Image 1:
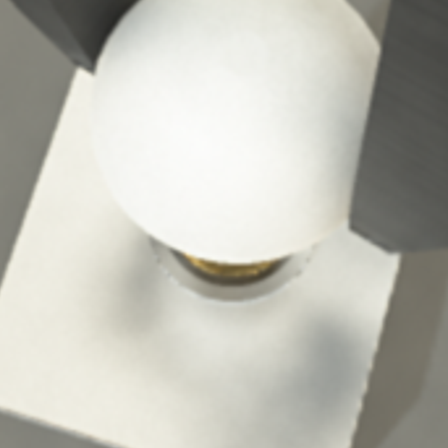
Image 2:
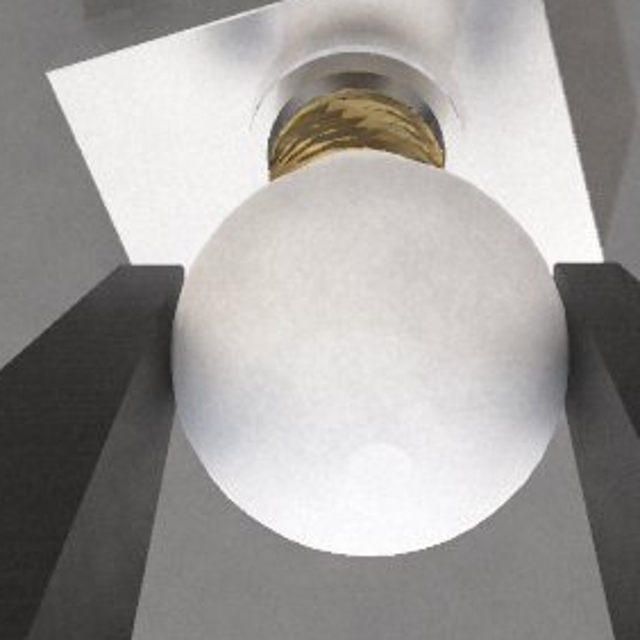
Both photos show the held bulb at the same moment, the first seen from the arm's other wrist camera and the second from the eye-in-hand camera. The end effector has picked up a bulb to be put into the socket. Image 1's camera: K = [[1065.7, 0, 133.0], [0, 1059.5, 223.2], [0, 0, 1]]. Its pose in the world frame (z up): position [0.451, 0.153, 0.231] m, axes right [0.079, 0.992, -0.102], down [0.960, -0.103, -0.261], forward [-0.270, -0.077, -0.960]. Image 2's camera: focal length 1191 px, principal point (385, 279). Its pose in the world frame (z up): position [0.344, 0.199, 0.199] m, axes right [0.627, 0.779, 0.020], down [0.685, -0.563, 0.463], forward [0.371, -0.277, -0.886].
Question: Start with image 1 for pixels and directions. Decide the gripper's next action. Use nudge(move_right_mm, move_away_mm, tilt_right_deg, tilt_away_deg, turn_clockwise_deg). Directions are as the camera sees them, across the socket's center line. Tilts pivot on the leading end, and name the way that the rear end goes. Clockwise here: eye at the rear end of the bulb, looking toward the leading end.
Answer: nudge(0.0, 0.0, -2, 1, 0)
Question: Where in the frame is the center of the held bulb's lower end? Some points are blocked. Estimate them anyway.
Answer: (232, 212)
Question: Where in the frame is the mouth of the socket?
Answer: (232, 219)
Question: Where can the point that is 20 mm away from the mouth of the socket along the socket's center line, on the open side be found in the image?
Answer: (231, 189)
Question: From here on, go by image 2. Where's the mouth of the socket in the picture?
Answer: (356, 157)
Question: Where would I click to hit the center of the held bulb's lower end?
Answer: (356, 169)
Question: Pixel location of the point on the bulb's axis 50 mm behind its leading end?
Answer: (369, 337)
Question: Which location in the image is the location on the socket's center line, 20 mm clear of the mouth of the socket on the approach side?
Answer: (356, 212)
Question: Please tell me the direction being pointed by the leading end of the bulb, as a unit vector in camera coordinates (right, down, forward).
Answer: [-0.05, -0.45, 0.89]
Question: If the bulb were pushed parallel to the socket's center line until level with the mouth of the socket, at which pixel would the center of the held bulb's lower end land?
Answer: (356, 157)
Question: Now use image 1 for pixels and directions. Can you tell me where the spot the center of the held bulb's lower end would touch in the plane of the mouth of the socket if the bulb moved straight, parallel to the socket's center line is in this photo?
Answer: (232, 219)
